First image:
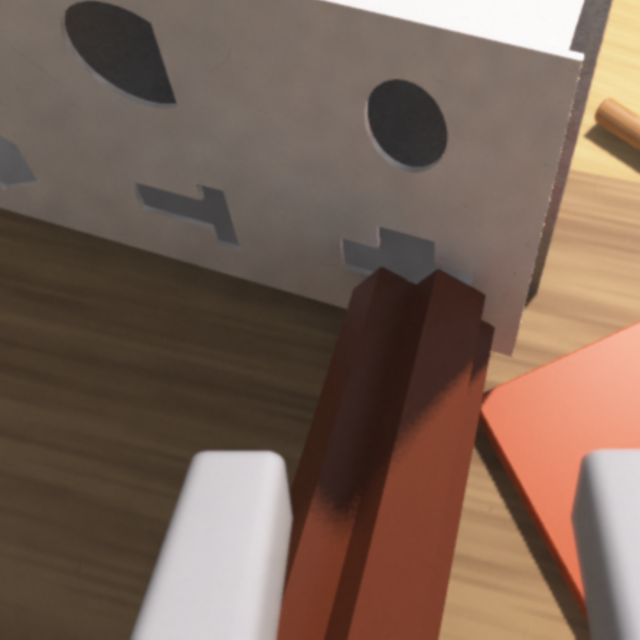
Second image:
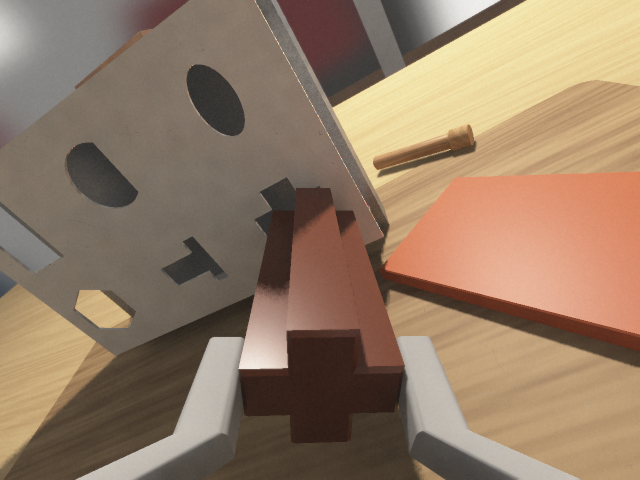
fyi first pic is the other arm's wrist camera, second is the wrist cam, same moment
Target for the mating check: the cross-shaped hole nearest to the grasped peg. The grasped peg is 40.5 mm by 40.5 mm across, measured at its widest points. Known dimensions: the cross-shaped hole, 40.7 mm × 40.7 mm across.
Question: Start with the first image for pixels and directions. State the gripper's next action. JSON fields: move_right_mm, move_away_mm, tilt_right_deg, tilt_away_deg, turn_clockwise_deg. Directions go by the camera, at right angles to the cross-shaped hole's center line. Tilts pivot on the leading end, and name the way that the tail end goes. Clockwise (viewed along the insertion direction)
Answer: {"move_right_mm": -9.0, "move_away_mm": -5.6, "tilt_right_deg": -5, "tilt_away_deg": 5, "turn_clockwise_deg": -30}

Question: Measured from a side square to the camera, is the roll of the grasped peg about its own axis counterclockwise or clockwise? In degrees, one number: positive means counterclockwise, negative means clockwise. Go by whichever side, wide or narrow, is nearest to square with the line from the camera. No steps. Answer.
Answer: -25
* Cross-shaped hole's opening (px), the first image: (405, 271)
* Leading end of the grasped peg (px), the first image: (425, 304)
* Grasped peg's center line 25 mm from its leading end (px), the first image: (407, 378)
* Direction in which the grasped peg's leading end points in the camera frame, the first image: [0.20, -0.76, 0.62]
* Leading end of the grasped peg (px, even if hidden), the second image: (313, 224)
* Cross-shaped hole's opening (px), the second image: (293, 215)
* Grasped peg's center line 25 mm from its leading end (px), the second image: (314, 247)
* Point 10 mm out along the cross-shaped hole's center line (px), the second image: (292, 225)
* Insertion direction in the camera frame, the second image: [0.01, -0.54, 0.84]
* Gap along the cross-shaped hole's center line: 5 mm
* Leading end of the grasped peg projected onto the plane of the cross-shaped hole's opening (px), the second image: (313, 219)
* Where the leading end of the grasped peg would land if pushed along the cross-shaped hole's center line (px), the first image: (430, 290)
